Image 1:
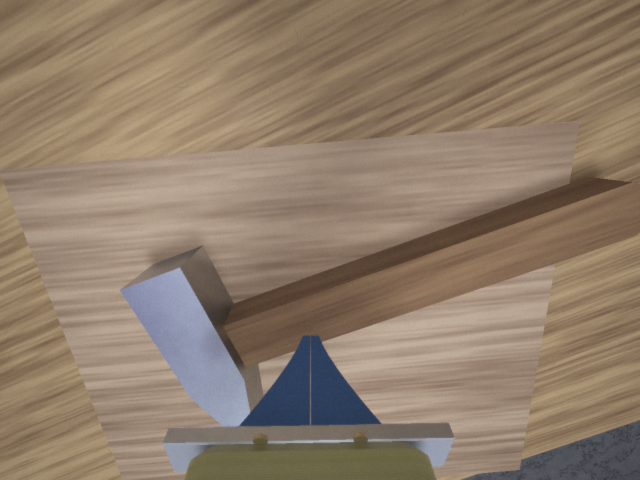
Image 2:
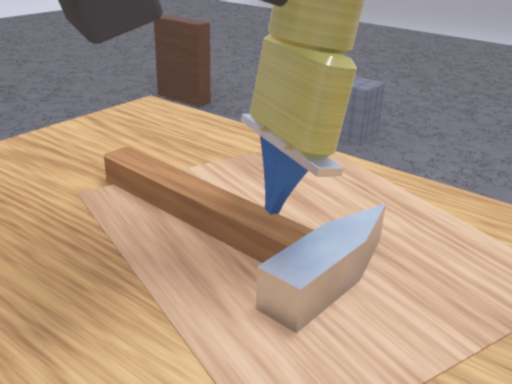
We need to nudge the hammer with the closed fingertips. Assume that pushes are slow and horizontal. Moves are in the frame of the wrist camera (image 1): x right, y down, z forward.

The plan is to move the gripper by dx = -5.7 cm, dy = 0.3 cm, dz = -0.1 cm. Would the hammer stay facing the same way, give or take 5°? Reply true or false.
true

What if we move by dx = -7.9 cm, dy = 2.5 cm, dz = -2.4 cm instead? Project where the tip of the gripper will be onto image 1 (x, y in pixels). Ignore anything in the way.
(126, 415)

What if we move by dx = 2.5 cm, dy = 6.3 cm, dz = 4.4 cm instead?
(351, 413)

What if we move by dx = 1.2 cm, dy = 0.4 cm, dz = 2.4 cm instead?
(331, 332)
